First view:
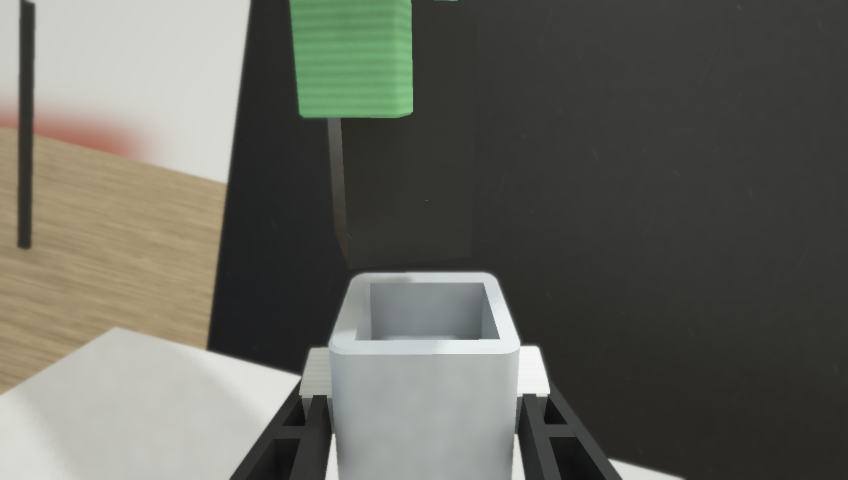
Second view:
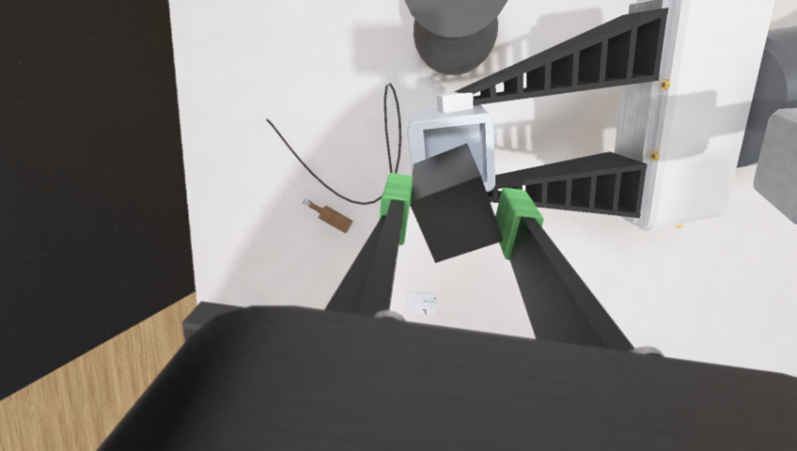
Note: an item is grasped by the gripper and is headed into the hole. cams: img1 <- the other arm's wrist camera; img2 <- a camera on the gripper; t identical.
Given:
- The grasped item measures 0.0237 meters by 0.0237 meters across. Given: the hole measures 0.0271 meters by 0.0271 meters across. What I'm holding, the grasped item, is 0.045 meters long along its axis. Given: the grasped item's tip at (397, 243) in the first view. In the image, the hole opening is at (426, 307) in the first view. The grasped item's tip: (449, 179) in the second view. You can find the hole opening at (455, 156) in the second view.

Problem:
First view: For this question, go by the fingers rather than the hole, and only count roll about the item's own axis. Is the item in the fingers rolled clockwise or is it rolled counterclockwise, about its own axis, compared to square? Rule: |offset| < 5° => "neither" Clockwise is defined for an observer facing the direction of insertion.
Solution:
counterclockwise

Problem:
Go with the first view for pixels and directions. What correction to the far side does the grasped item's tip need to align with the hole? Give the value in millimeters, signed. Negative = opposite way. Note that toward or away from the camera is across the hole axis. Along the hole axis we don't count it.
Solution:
-4.0

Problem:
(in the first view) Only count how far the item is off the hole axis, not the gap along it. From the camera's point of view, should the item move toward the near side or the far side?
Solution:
Toward the near side.

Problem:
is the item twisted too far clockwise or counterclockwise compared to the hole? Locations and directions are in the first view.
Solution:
counterclockwise

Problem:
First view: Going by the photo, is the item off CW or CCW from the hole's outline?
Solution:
It's off 16° CCW.
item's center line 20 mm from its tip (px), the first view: (395, 147)
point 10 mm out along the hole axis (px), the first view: (426, 263)
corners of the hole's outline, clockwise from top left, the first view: (369, 283), (483, 282), (500, 339), (354, 340)
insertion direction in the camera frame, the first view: [0.01, 0.95, 0.31]
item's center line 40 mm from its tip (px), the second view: (455, 215)
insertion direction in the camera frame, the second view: [0.08, -0.41, 0.91]
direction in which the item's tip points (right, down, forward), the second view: [0.08, -0.41, 0.91]
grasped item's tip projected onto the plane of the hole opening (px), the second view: (448, 170)
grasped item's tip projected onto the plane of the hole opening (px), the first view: (399, 300)

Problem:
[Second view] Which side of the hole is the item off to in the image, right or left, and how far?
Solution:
Left, 4.6 mm

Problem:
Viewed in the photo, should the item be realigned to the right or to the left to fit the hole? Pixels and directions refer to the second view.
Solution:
Right
